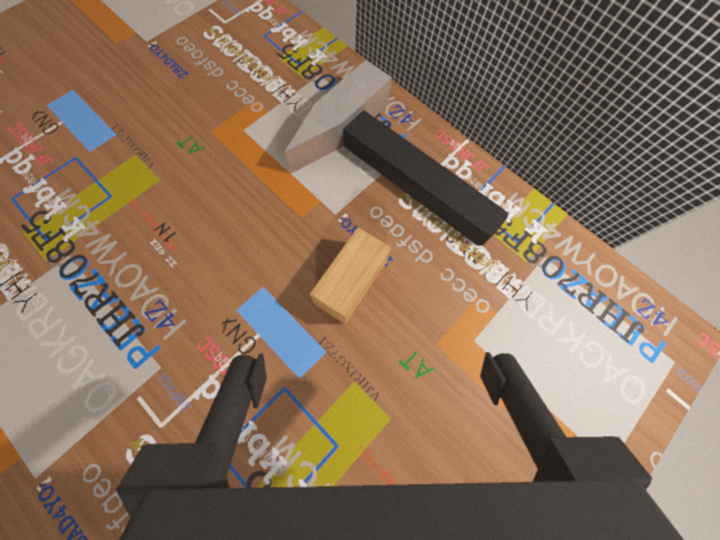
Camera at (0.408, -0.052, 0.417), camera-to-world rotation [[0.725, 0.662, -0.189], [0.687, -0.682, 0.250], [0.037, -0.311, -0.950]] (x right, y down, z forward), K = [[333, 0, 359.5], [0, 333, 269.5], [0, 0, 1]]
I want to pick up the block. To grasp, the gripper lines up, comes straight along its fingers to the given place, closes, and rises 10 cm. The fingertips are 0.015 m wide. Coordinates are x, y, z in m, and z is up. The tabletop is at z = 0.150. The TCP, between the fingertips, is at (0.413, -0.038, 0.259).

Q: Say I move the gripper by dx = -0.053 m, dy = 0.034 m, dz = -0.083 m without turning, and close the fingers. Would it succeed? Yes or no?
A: Yes
